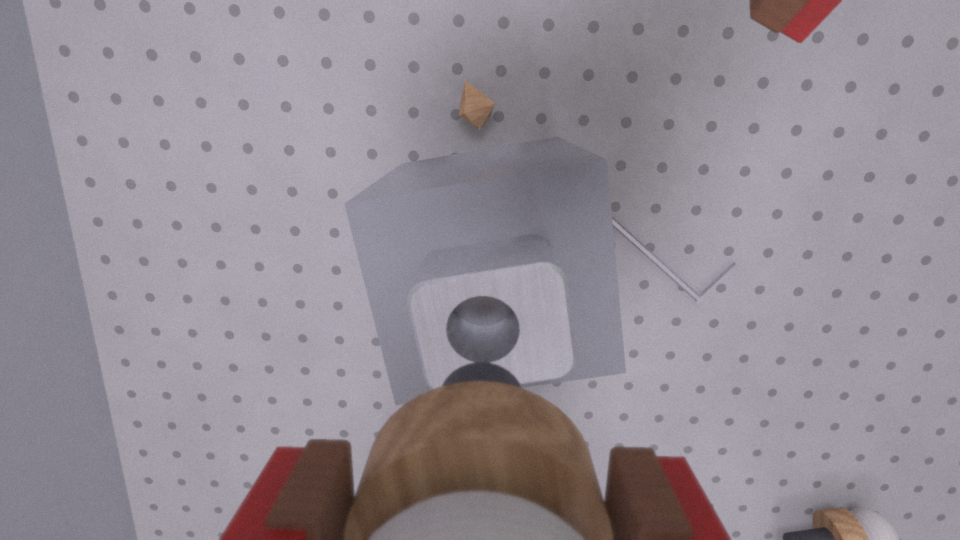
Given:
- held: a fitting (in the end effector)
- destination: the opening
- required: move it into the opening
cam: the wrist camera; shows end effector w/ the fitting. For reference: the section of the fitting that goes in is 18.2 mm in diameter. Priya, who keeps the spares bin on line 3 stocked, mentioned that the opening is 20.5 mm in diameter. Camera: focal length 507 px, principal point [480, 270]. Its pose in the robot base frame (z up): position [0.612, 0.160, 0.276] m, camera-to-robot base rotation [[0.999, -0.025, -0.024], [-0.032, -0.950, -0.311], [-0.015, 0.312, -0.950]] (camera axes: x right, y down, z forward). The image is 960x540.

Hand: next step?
It's lined up and straight, so guide it straight in.
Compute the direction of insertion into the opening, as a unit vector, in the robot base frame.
[0.00, 0.00, -1.00]
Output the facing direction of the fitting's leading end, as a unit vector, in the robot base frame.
[0.00, 0.00, -1.00]
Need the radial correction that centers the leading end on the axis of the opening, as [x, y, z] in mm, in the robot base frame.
[0.0, 0.2, 0.0]
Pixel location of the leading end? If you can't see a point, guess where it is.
[481, 397]
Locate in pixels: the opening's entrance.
[482, 330]
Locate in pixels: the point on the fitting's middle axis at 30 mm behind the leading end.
[479, 501]
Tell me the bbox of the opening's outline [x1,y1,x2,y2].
[446, 295, 519, 363]
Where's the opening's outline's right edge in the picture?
[519, 331]
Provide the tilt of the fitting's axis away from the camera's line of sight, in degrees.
32°
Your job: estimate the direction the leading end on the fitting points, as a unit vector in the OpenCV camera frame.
[0.01, -0.31, 0.95]
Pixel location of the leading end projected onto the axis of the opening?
[481, 396]
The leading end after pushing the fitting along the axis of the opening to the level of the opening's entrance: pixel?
[483, 330]
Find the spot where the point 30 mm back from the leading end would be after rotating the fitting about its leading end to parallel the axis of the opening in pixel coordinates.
[479, 501]
